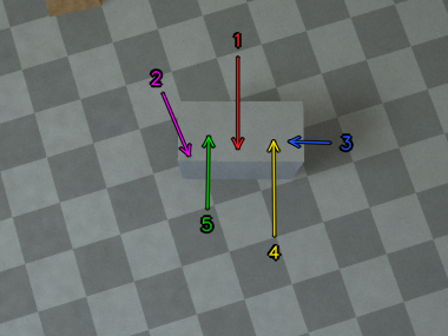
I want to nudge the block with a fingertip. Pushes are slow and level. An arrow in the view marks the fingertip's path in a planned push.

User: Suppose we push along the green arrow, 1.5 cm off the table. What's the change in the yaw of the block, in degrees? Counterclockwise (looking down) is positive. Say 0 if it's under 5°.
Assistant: -30

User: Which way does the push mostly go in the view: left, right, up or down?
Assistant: up

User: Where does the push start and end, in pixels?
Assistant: From [207, 208] to [208, 137]
